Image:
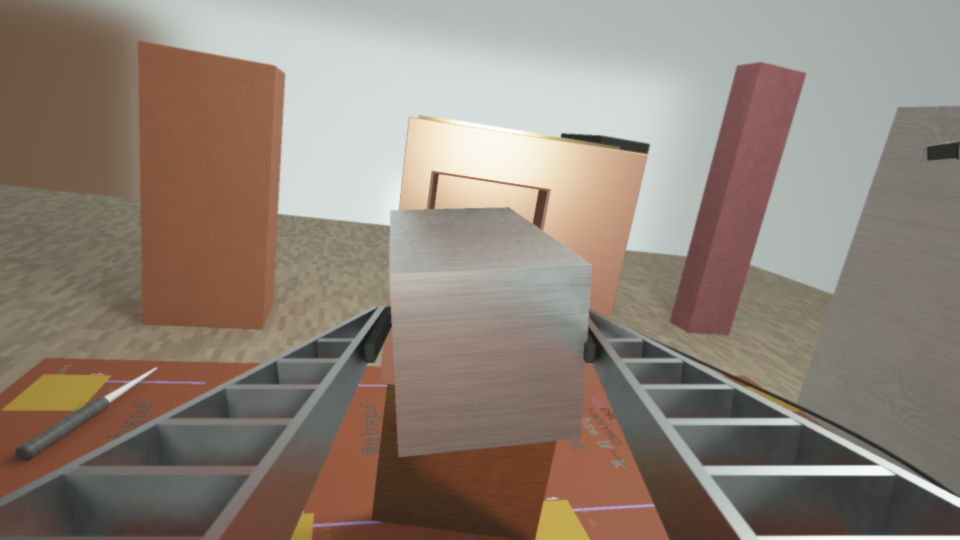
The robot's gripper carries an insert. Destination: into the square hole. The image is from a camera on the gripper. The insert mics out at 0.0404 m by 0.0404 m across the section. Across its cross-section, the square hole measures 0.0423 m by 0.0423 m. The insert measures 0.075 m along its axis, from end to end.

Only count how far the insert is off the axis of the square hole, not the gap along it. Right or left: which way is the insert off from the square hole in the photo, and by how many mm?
Left, 10.8 mm

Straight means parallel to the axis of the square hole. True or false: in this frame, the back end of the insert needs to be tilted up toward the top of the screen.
True

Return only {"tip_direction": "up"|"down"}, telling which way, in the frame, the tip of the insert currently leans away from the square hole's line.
{"tip_direction": "up"}

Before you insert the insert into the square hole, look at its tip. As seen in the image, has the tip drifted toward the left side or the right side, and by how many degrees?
The left side, 10 degrees

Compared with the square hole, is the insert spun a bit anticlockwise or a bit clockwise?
anticlockwise

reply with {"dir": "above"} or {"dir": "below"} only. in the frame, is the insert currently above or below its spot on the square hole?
{"dir": "below"}

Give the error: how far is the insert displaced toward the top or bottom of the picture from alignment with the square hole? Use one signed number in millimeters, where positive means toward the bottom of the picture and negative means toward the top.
+6.7 mm

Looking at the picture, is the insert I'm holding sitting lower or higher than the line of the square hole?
lower
